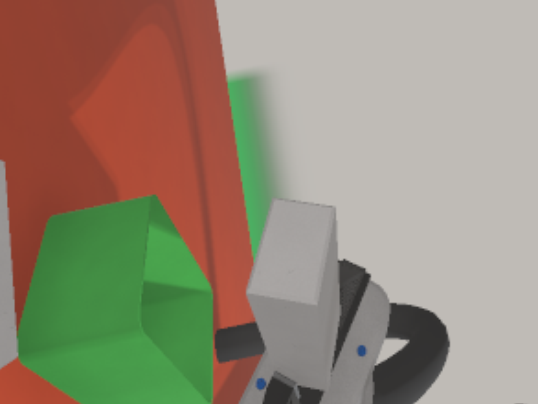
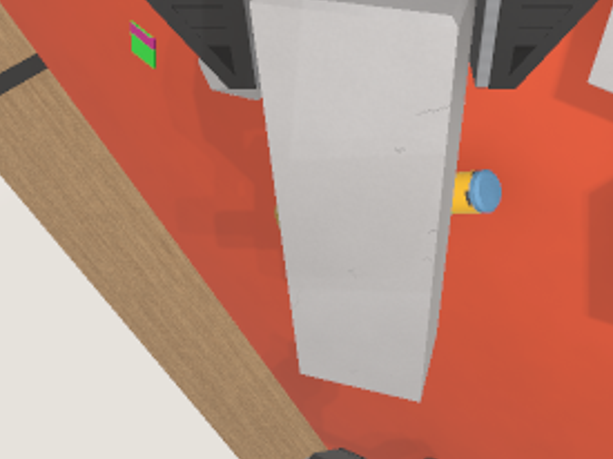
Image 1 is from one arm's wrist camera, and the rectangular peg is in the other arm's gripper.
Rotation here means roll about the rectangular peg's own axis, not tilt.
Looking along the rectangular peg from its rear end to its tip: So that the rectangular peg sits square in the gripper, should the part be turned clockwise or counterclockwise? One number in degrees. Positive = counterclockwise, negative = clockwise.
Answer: 15
